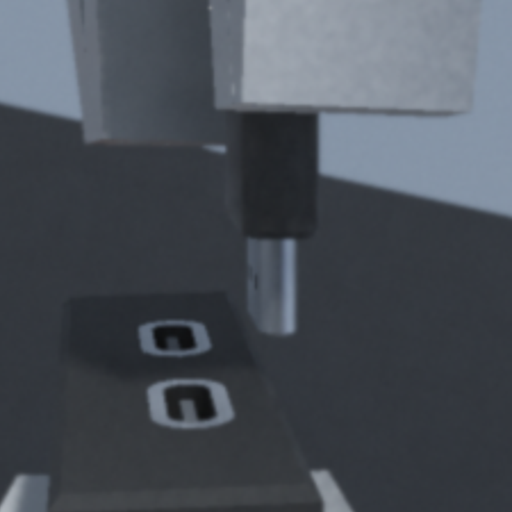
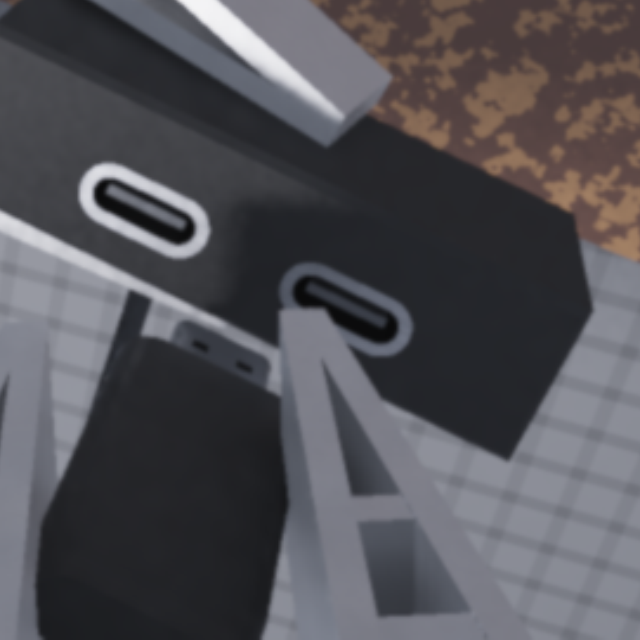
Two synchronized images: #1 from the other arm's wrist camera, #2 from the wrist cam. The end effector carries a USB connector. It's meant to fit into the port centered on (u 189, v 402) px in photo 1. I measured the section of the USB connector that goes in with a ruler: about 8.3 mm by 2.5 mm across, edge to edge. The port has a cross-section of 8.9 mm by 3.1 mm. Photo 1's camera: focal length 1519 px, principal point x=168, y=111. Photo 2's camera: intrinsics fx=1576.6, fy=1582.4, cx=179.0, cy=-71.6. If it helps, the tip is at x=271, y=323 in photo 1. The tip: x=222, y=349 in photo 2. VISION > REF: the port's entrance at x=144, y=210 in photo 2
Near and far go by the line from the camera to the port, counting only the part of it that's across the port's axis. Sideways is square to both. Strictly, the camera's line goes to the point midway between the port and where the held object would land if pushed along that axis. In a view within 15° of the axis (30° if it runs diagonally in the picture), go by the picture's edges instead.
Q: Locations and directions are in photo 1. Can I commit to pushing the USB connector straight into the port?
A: Not yet. Move the USB connector 5.5 mm to the left and 10.6 mm nearer to the camera. Then guide it straight in.
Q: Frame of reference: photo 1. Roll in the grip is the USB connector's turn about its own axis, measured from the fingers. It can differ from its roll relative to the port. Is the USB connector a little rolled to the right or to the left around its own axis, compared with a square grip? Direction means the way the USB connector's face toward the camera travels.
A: Left
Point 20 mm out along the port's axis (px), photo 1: x=181, y=86
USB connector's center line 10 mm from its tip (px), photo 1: x=270, y=180
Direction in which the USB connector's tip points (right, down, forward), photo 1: [0.01, 1.00, 0.08]
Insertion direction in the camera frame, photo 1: [0.03, 1.00, 0.09]
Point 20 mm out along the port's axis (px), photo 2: x=87, y=322
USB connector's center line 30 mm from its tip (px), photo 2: x=149, y=586
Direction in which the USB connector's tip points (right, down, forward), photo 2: [0.17, -0.21, 0.96]
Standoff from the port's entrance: 2.6 mm
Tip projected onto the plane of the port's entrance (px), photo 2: x=226, y=334
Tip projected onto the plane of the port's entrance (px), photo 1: x=271, y=359
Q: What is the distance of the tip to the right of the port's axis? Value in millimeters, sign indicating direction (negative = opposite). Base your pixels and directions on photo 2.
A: 9.6
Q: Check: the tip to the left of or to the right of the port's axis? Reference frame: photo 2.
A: Right
